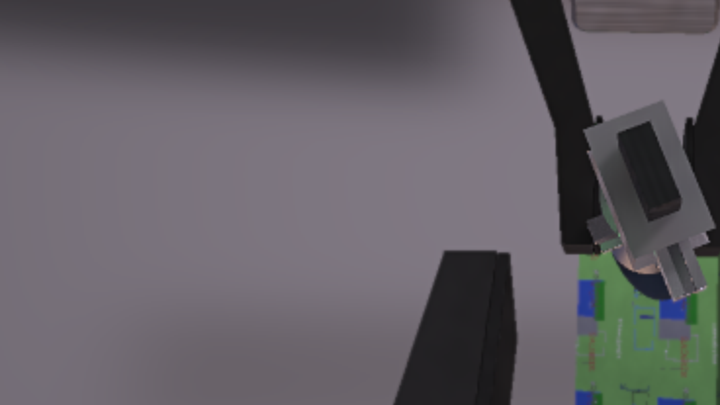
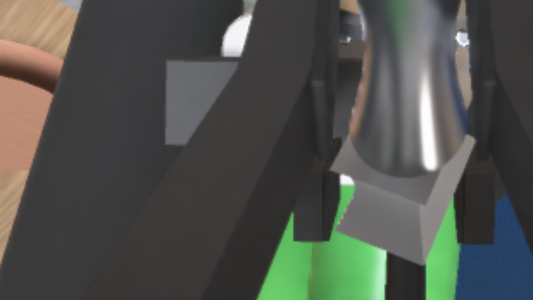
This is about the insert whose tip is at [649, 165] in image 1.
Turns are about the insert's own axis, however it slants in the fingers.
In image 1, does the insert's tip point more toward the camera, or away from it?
toward
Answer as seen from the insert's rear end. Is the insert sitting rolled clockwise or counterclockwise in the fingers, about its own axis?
clockwise
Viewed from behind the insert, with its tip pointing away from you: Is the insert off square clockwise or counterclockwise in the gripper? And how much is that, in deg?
clockwise, 22 degrees
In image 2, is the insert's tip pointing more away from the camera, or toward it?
away
